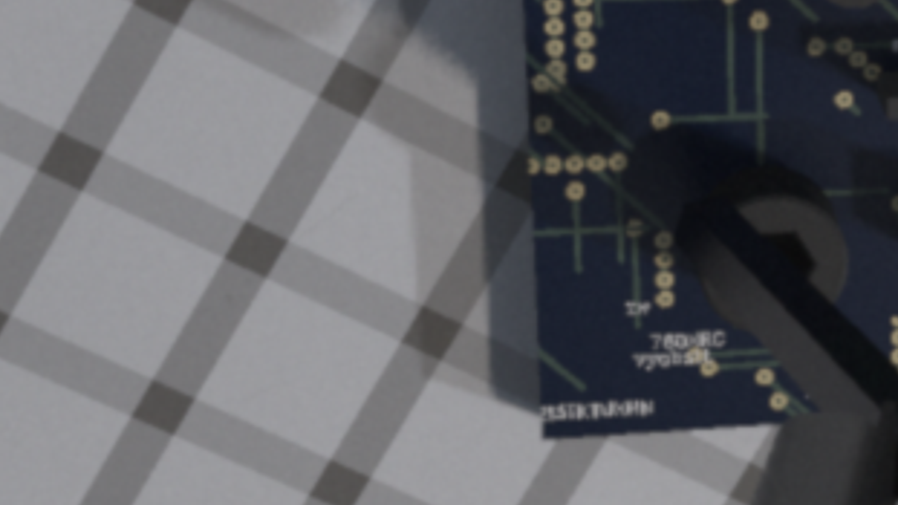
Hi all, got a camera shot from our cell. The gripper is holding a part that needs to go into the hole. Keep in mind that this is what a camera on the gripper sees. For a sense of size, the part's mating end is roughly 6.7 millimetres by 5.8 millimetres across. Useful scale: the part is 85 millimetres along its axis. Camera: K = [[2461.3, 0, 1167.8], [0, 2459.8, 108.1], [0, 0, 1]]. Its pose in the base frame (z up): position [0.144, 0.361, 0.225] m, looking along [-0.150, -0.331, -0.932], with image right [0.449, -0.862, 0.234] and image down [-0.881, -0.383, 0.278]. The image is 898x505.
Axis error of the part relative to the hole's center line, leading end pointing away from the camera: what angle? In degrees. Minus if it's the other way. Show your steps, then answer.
Leading end at (708, 229)
50 mm back along its center line: (866, 397)
If it were straight, that would be at (752, 464)
The difference has a component of 34.0 px towards the camera
At about 13.2 px/mm, that's 34.0 / 13.2 = 2.6 mm
Its tail end leans asin(2.6 / 50) = 3° that way, so its leading end points away from the camera
Final answer: 3
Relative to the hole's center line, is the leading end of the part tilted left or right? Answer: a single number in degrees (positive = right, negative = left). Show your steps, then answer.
Leading end at (708, 229)
50 mm back along its center line: (866, 397)
If it were straight, that would be at (752, 464)
The difference has a component of 126.1 px right
At about 14.62 px/mm, that's 126.1 / 14.62 = 8.6 mm
Its tail end leans asin(8.6 / 50) = 10° that way, so its leading end points left
Final answer: -10
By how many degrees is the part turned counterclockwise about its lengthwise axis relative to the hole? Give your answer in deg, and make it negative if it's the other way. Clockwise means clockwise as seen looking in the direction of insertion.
8
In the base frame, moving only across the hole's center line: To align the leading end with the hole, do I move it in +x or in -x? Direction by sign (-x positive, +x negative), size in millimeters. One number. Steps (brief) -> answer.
Move right ≈ 4.9 mm, along [0.59, -0.81, 0.00]
Move away from the camera ≈ 5.7 mm, along [-0.81, -0.59, 0.00]
x: 4.9 × 0.59 + 5.7 × -0.81 = -1.7 mm
Final answer: 1.7
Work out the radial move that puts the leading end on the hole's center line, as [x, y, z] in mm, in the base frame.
[-1.7, -7.3, 0.0]
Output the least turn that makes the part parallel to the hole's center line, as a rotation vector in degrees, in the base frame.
[-6, -8, 0]
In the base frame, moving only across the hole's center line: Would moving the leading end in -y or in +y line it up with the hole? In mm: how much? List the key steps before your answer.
Move right ≈ 4.9 mm, along [0.59, -0.81, 0.00]
Move away from the camera ≈ 5.7 mm, along [-0.81, -0.59, 0.00]
y: 4.9 × -0.81 + 5.7 × -0.59 = -7.3 mm
Final answer: -y, 7.3 mm
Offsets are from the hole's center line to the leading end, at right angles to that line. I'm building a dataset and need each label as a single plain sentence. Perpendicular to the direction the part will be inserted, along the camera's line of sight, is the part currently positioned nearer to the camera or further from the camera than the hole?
It is positioned nearer to the camera.
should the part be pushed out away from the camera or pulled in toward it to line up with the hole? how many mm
pushed out away from the camera, 5.7 mm
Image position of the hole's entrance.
(774, 266)
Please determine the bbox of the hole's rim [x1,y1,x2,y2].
[736, 234, 811, 299]
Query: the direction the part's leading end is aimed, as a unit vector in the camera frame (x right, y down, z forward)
[-0.39, -0.19, 0.90]
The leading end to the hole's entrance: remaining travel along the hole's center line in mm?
2.5 mm
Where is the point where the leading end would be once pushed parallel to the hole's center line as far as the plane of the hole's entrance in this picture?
(706, 220)
